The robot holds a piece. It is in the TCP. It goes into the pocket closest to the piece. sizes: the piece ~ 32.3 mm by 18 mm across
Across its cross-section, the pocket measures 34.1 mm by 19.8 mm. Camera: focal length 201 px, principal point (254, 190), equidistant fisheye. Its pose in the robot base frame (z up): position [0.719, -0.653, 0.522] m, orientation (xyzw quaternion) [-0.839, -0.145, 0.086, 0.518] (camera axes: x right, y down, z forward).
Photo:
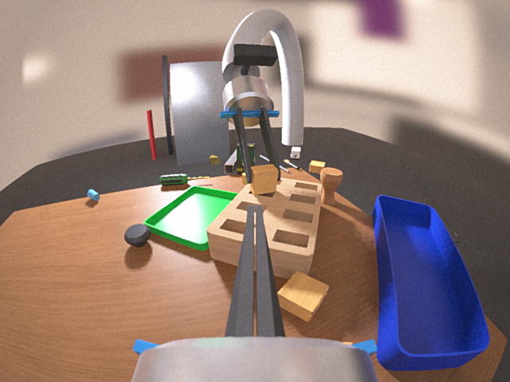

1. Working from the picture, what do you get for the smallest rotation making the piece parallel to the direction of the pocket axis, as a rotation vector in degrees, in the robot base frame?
[-6, -5, 0]
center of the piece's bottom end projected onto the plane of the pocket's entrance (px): (262, 191)
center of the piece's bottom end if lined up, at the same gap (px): (262, 191)
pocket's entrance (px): (262, 192)
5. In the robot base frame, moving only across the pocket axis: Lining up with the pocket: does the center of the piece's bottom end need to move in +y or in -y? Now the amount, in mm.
Unclear from this view: probably between 12 mm -y and 1 mm -y. A closer look or another angle would help.
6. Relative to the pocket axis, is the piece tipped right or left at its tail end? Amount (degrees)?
right, 2.7°
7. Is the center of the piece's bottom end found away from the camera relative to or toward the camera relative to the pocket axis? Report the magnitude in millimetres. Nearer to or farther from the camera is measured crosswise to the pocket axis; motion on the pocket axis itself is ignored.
Unclear from this view: somewhere between 3 mm toward and 10 mm away. I'd look again from closer, or from another side.
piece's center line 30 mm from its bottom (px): (264, 171)
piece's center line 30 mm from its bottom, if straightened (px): (263, 170)
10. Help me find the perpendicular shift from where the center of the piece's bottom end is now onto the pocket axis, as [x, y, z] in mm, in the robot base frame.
[0.6, -3.4, 0.0]
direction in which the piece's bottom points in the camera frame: [-0.05, 0.82, 0.56]
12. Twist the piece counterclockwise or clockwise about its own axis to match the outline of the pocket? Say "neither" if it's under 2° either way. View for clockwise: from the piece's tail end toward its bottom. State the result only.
clockwise
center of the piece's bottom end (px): (262, 190)
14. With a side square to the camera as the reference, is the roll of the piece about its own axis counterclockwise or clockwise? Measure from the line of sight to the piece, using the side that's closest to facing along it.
counterclockwise
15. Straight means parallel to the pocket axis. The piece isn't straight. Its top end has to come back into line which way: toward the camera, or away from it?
away
